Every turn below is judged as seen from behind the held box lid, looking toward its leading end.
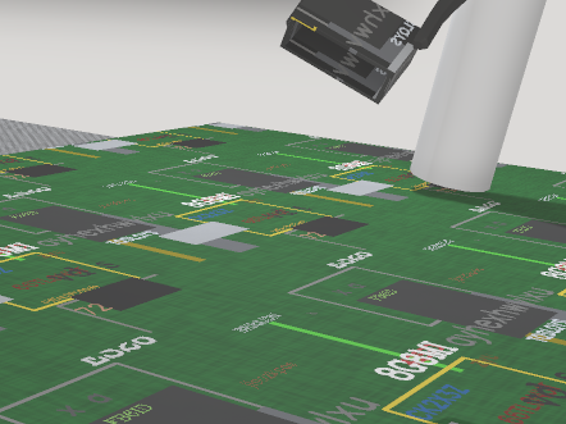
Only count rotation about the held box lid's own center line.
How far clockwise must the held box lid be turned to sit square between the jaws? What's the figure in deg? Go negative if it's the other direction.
26

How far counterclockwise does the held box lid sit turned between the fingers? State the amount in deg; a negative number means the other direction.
26
